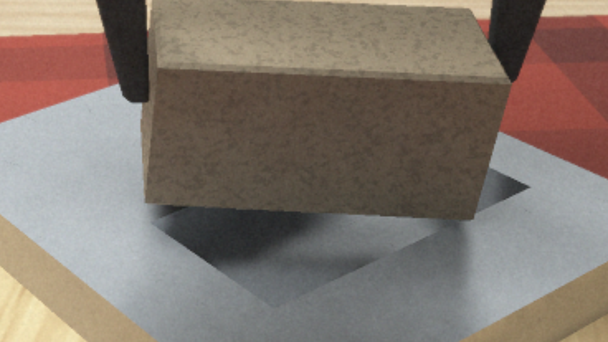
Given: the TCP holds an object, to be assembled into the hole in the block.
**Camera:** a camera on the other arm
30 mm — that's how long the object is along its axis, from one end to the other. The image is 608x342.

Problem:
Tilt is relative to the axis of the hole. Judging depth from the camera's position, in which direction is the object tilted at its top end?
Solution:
Toward the camera's position
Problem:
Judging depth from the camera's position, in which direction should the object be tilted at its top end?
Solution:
Away from the camera's position
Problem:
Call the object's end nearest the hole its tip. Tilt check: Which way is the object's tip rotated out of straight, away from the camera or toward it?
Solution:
The tip is rotated 4.6° away from the camera.
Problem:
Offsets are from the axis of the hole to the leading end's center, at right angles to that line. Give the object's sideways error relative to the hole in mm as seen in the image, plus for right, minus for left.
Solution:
-8.6 mm
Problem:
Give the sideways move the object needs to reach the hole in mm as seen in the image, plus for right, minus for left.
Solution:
+8.6 mm
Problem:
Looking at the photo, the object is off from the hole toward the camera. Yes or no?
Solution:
No
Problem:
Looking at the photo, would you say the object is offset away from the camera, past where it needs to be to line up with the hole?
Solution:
Yes
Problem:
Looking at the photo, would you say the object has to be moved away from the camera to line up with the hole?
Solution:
No
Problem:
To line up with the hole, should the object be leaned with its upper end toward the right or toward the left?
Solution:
Its upper end should be leaned toward the left.
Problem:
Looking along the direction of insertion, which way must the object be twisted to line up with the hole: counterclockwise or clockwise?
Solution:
counterclockwise
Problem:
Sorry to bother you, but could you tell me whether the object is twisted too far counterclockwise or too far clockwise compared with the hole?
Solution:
Clockwise
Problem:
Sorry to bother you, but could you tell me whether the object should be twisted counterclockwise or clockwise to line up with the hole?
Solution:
Counterclockwise
